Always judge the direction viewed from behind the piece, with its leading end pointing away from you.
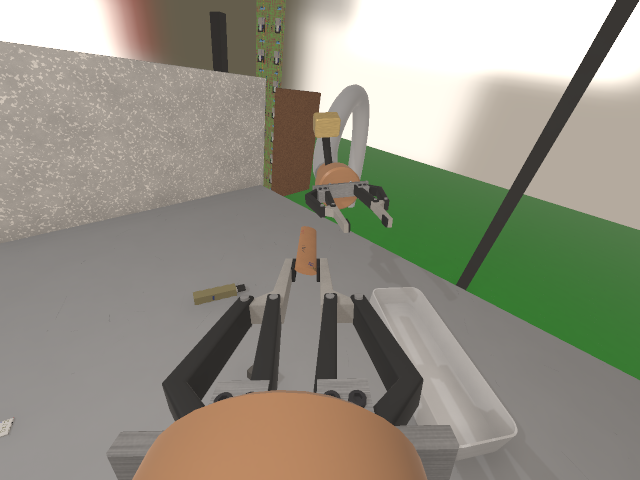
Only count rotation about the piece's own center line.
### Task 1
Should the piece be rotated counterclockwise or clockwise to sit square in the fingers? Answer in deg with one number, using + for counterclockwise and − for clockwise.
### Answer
15.6

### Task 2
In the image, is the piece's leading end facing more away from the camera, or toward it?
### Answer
Away
